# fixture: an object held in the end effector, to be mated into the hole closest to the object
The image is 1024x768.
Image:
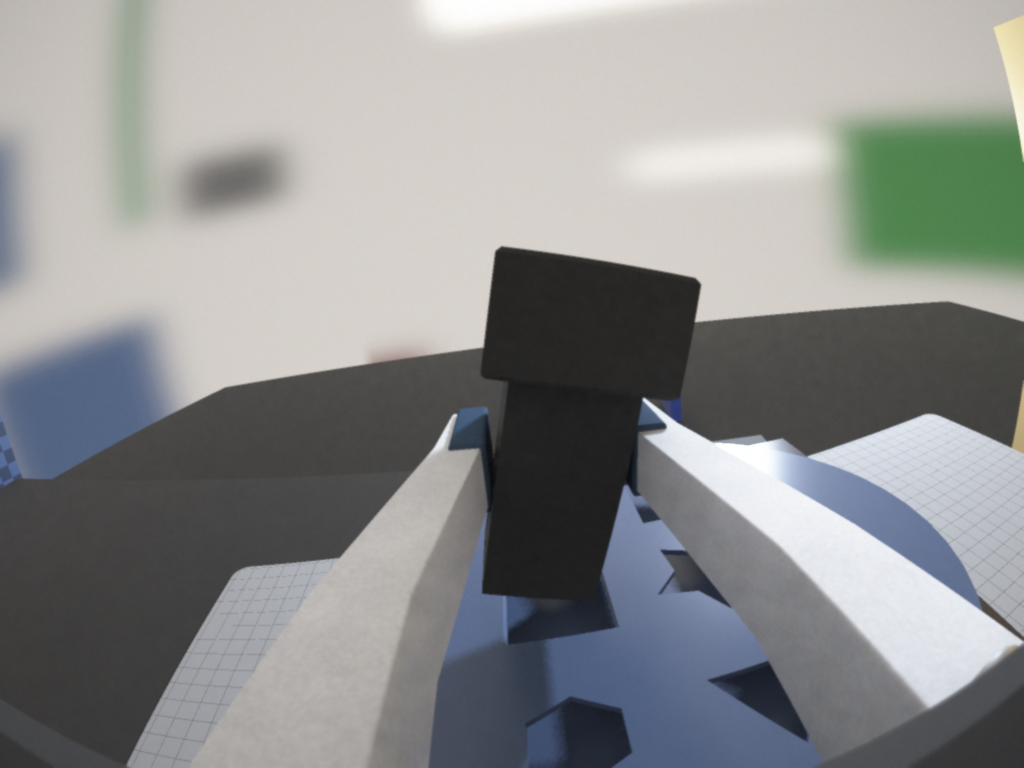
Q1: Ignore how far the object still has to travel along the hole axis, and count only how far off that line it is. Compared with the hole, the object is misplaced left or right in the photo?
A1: Left
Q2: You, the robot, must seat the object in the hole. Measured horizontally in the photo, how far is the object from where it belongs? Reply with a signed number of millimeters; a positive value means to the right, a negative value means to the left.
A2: -4 mm
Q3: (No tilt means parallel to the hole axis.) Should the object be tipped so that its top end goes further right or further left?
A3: left
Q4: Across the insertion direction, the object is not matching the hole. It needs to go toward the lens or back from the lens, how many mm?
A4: Back from the lens, 1 mm.
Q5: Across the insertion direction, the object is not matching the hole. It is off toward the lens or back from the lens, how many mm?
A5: Toward the lens, 1 mm.
